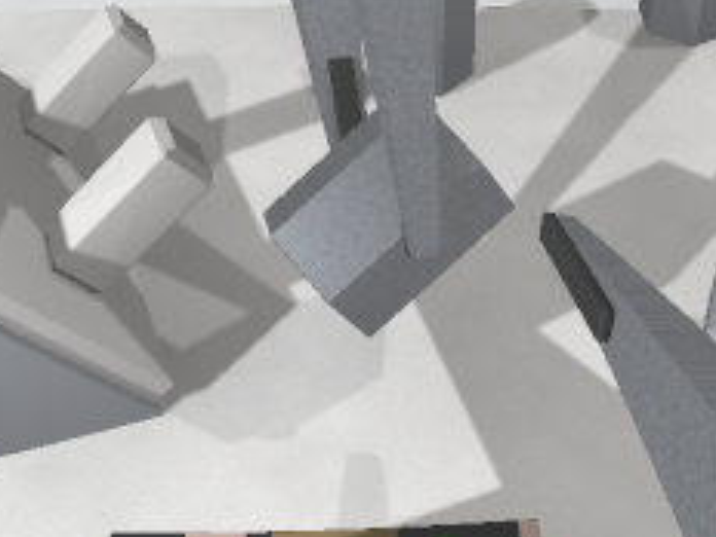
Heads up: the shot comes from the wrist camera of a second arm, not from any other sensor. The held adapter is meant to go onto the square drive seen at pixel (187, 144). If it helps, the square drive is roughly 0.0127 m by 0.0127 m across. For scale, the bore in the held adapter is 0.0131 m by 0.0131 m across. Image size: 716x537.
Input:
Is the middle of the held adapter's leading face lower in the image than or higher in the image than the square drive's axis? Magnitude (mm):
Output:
Lower, 31.8 mm

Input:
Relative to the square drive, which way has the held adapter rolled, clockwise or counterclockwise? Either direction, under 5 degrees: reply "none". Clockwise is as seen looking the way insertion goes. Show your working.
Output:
Across its leading end, its midline runs from [265, 224] to [362, 323]
Matched to the square drive, that would run from [272, 237] to [353, 309]
So it's rolled about 24° clockwise
Answer: Clockwise

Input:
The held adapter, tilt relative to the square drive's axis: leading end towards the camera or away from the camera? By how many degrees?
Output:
Towards, 8 degrees

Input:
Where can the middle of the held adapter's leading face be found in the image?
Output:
[314, 274]

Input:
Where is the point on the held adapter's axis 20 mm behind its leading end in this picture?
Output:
[401, 196]

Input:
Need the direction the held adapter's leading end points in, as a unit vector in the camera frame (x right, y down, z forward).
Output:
[-0.73, 0.67, 0.11]

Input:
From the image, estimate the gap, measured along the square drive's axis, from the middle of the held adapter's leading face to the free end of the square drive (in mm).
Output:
1.9 mm

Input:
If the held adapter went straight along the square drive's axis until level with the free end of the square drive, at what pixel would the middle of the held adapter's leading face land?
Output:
[307, 282]
